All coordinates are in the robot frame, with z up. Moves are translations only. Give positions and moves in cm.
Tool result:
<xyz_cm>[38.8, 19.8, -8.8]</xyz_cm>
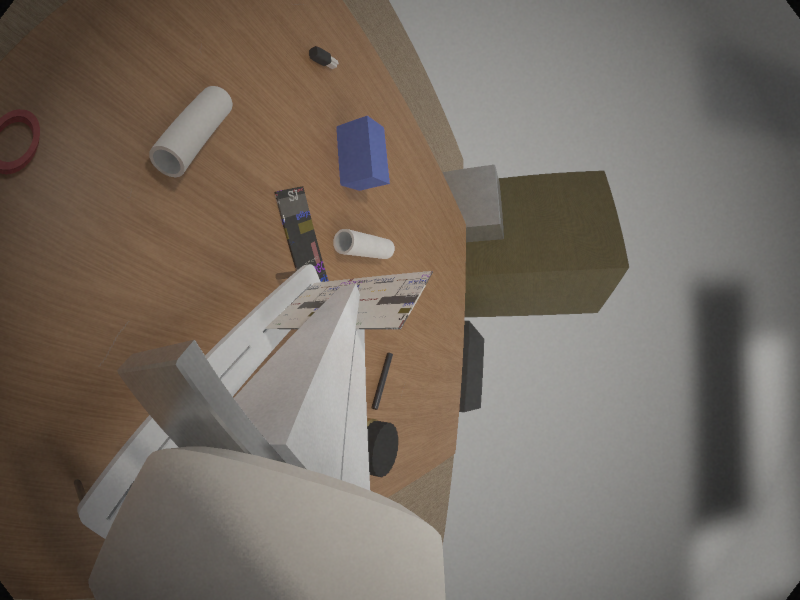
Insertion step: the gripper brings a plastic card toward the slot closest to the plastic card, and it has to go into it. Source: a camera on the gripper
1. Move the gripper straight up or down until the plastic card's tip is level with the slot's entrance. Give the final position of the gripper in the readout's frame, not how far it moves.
[38.8, 19.8, -9.0]

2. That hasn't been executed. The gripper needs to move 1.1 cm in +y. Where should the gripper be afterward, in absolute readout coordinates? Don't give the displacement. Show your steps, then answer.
Now at [38.8, 19.8, -8.8]
Move by [0.0, 1.1, 0.0]
x: 38.8 + 0.0 = 38.8
y: 19.8 + 1.1 = 20.9
z: -8.8 + 0.0 = -8.8
=> [38.8, 20.9, -8.8]
